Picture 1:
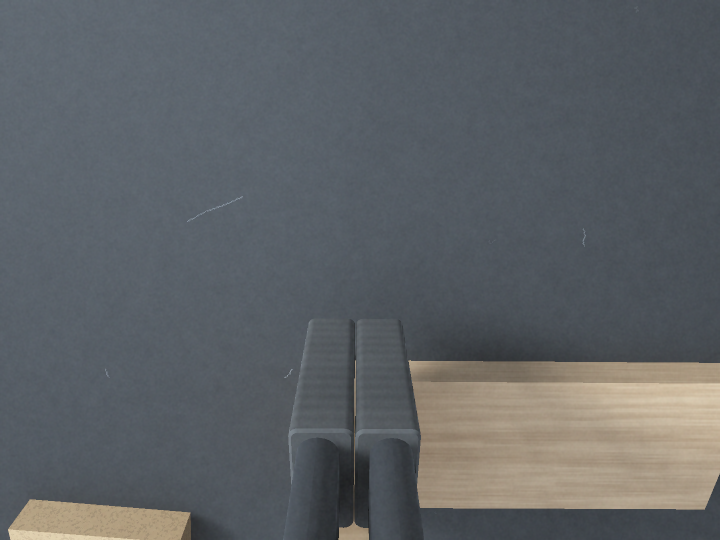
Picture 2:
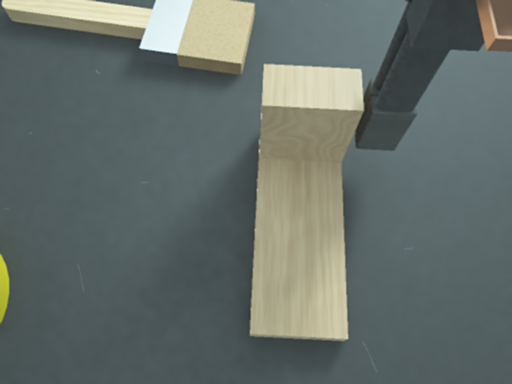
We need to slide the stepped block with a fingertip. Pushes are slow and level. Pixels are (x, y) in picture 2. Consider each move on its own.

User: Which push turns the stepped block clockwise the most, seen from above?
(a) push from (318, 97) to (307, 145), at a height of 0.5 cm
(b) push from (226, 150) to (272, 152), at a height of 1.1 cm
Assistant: (b)

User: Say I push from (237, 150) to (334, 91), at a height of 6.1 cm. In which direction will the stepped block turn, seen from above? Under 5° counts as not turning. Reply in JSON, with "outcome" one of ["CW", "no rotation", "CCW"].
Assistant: {"outcome": "CW"}

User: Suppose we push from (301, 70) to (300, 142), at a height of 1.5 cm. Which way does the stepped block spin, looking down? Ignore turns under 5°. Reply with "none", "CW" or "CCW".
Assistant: none

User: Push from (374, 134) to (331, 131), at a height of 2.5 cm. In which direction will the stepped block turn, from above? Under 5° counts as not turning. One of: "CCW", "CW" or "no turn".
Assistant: CCW

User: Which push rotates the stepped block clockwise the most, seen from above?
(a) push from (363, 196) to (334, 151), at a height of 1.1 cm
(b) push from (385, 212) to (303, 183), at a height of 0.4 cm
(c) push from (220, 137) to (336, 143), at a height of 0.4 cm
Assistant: (c)

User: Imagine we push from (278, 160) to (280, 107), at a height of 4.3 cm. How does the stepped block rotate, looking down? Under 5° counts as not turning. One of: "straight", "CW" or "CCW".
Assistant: CW
